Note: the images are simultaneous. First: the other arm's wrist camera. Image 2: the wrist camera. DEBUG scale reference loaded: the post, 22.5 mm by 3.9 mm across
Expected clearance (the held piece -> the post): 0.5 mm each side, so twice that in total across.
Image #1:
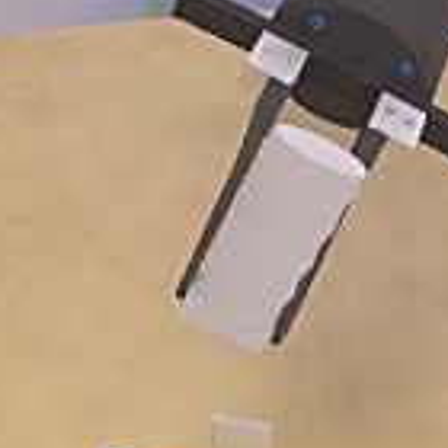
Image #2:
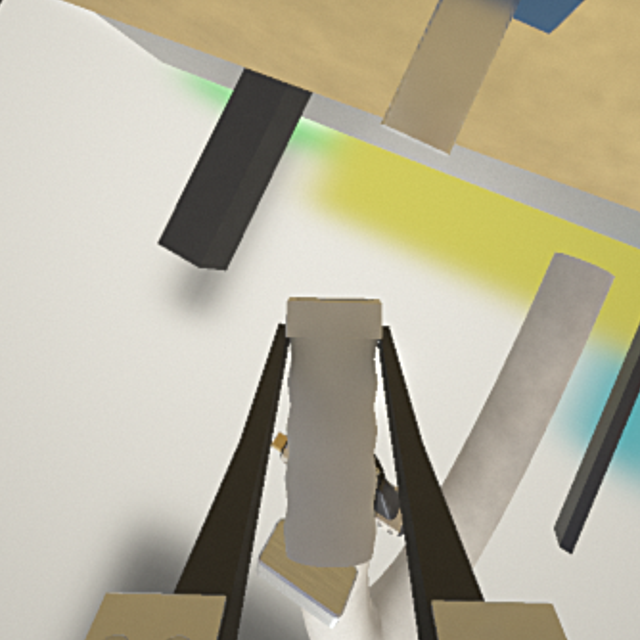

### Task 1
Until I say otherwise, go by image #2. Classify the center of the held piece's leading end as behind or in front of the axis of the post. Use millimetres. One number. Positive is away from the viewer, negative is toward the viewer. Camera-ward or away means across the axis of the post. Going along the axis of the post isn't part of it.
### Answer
5.2

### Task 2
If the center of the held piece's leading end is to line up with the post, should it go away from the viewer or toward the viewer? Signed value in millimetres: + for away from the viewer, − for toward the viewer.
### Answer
-5.2

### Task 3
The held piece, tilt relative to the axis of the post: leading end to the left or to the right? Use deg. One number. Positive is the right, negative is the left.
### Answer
-24

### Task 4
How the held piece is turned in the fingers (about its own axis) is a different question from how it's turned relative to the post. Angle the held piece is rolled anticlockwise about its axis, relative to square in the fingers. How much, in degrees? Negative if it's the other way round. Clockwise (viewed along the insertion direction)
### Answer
0

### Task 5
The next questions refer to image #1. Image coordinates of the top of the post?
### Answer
[240, 422]

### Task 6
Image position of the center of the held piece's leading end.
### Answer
[222, 325]

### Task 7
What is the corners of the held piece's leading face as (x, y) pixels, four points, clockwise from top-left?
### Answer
[186, 294], [267, 334], [259, 355], [176, 315]

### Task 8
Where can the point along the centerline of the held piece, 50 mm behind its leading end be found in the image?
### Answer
[286, 211]

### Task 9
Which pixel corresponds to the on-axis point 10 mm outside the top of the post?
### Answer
[239, 404]

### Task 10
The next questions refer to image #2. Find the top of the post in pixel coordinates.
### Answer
[414, 140]

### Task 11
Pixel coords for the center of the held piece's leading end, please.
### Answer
[334, 299]

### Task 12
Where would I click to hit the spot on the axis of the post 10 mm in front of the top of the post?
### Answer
[400, 170]

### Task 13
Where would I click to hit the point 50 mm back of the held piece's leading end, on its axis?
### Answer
[331, 473]

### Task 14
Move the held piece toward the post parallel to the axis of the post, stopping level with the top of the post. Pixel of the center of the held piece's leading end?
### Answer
[407, 141]

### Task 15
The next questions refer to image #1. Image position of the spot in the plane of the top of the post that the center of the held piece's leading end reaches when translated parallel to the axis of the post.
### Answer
[233, 432]

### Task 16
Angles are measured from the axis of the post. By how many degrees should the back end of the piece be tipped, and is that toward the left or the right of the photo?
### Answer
23°, toward the left.

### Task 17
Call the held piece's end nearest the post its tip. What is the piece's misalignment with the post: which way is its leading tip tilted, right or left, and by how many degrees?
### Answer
Left, 23 degrees
